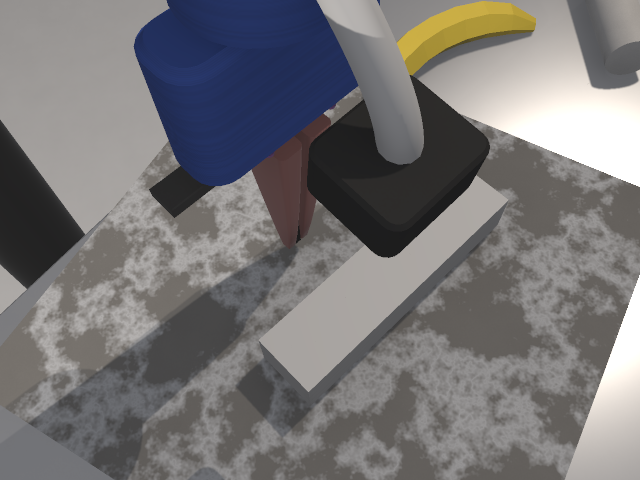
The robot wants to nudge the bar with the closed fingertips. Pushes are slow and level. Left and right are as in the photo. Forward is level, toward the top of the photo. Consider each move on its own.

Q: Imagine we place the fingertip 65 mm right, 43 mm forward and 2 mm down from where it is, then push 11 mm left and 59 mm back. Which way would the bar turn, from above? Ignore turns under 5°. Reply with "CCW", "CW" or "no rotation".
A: CW

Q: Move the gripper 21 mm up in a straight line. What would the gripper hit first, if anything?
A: Nothing

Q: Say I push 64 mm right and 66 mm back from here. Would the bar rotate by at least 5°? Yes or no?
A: Yes

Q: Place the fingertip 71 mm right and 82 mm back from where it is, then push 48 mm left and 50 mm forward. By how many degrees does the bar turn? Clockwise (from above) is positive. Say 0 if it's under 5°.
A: 27

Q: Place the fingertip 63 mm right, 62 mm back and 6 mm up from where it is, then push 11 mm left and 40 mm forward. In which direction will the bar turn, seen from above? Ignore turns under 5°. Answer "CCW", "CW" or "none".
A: none

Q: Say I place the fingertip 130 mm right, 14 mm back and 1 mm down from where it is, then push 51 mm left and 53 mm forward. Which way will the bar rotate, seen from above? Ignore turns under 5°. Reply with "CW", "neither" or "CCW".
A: CCW

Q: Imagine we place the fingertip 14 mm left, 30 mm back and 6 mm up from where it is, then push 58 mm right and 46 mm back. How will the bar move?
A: It slides, and turns counterclockwise by about 35° (seen from above).

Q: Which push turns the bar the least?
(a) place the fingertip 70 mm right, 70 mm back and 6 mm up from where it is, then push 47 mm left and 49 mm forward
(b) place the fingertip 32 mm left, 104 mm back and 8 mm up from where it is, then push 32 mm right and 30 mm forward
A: (b)

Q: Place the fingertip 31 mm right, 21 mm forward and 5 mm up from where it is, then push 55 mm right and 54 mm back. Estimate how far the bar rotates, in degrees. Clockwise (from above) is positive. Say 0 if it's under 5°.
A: 35

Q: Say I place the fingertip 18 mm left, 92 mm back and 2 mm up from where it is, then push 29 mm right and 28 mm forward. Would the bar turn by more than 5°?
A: No

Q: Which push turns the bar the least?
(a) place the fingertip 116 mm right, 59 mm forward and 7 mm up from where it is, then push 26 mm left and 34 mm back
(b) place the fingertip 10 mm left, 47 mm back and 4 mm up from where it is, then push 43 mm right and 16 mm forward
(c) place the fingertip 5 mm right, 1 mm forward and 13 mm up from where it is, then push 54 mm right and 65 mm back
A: (a)

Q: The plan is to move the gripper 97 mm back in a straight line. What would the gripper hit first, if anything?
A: The bar
